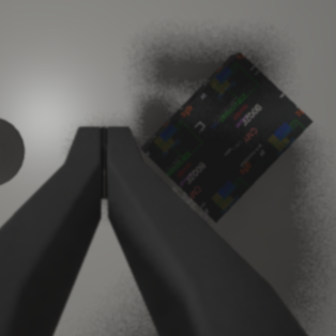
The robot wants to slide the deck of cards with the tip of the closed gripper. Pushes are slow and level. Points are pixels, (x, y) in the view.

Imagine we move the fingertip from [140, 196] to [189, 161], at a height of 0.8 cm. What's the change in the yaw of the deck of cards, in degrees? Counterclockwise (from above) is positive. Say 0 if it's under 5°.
0
